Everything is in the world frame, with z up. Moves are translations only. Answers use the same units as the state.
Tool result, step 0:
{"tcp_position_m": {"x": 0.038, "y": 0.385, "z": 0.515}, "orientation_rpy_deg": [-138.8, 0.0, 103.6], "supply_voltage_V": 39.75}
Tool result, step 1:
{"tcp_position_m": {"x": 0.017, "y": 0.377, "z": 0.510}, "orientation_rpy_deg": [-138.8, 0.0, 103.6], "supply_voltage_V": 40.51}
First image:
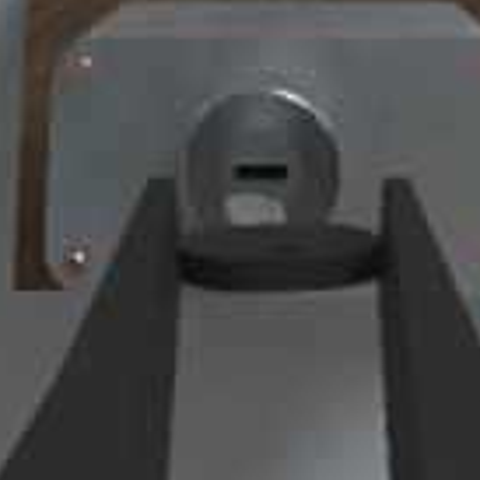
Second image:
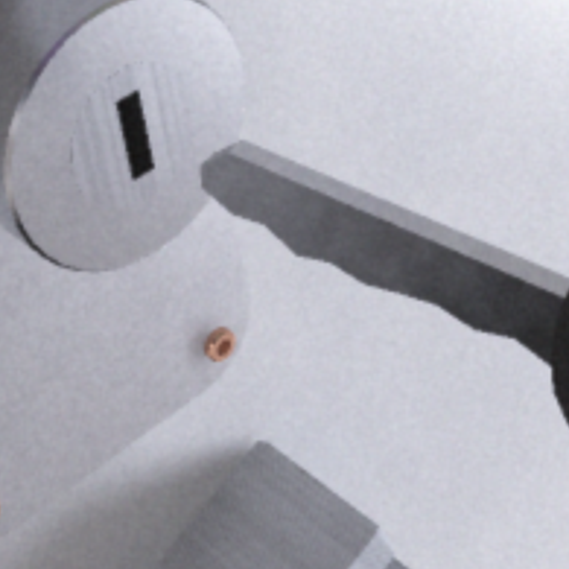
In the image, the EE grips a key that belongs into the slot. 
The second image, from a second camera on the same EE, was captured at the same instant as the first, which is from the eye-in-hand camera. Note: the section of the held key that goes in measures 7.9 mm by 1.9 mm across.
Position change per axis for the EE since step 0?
{"x": -0.021, "y": -0.008, "z": -0.005}
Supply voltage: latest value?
40.51 V
